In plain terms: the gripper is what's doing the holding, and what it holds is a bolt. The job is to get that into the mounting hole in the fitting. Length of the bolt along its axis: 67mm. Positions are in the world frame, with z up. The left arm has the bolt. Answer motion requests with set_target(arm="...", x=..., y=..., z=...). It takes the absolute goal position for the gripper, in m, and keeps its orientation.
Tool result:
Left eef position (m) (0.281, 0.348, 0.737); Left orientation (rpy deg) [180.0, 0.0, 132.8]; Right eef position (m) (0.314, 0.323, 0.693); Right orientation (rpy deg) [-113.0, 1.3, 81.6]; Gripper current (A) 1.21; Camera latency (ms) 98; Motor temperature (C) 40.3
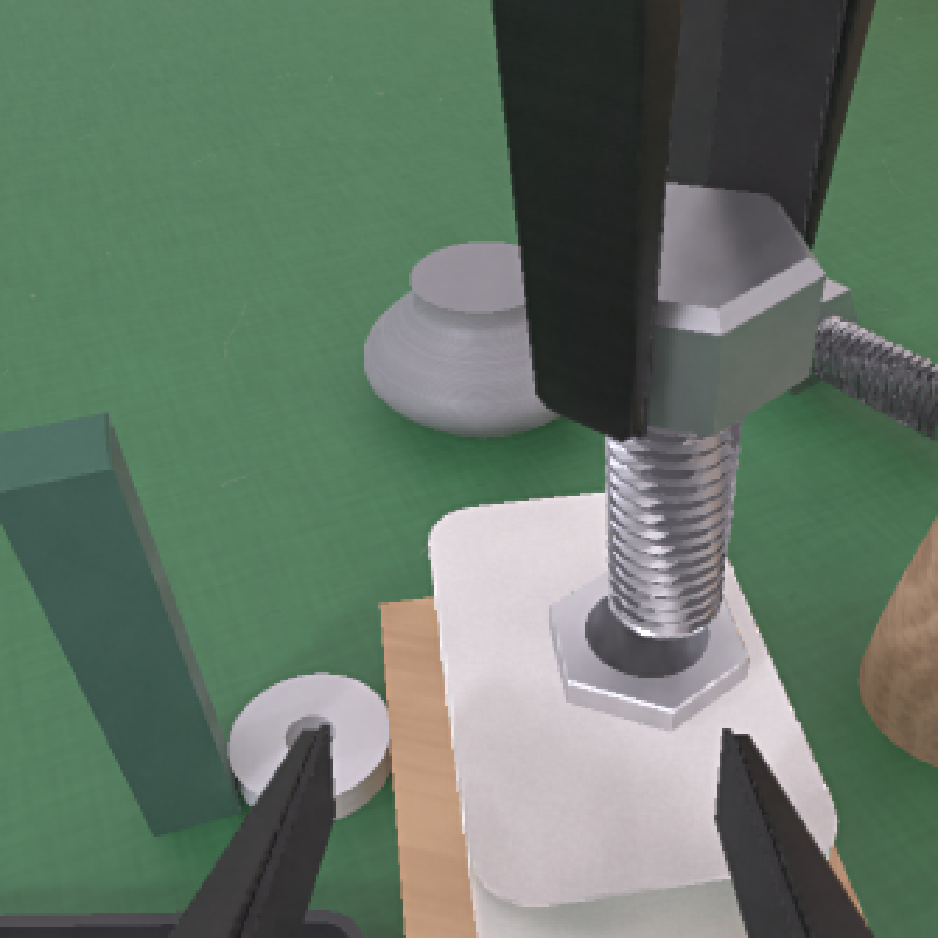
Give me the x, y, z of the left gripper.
(0.281, 0.348, 0.737)
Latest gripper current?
1.21 A
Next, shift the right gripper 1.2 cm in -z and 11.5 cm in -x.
set_target(arm="right", x=0.199, y=0.323, z=0.681)
